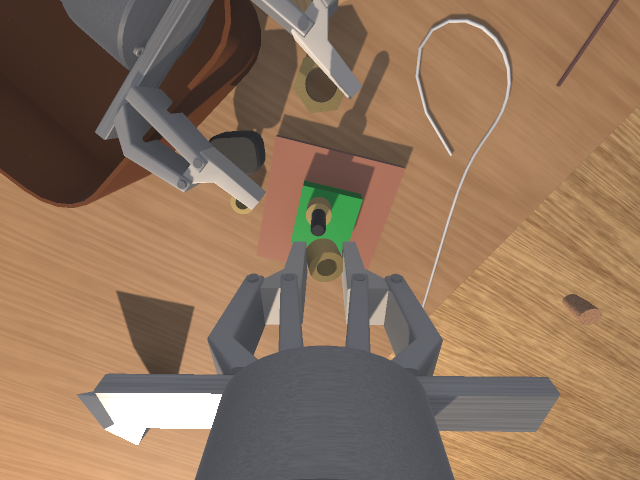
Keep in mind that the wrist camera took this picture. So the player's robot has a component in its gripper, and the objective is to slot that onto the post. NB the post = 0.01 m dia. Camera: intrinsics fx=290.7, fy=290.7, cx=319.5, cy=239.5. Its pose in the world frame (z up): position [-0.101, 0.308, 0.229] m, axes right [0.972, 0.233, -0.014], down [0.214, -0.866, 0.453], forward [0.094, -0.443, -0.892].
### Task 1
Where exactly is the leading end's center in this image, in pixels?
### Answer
[321, 252]

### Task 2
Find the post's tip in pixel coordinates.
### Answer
[318, 230]

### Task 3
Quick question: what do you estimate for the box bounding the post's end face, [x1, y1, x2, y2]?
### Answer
[312, 225, 323, 235]

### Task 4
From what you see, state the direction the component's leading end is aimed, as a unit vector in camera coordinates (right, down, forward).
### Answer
[-0.18, -0.48, 0.86]

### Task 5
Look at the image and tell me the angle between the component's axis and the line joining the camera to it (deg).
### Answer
34 deg

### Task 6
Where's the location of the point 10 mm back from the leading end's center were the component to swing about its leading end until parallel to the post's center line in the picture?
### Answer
[321, 262]

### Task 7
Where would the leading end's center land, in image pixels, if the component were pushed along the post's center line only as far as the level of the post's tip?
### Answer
[321, 230]

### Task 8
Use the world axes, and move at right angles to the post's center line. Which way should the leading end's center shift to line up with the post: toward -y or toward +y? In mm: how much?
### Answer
-y, 0.5 mm

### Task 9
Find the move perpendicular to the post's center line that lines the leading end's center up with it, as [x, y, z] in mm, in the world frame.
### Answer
[-2.5, -0.5, 0.0]

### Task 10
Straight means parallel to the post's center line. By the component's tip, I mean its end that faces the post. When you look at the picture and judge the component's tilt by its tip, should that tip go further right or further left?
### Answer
The tip should go further right.

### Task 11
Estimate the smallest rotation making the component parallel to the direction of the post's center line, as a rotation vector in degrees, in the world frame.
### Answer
[0, -12, 0]

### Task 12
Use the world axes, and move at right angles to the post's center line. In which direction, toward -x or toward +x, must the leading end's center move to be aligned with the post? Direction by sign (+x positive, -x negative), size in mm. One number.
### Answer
-2.5
